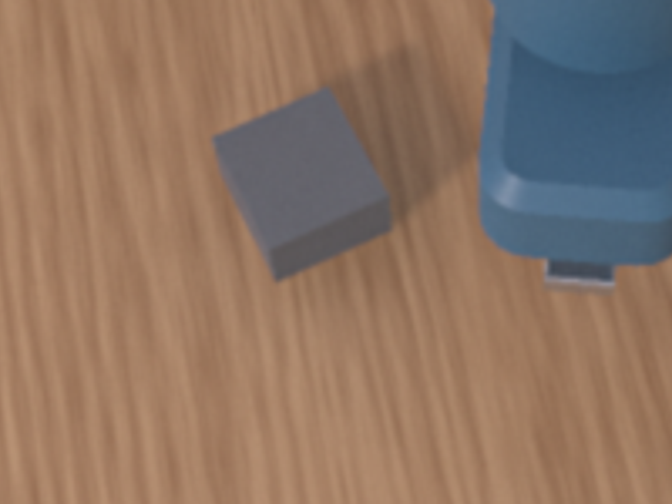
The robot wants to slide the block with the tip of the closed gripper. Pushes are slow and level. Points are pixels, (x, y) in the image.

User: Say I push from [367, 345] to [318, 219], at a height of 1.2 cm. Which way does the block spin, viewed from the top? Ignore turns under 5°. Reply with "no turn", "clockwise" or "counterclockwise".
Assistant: no turn
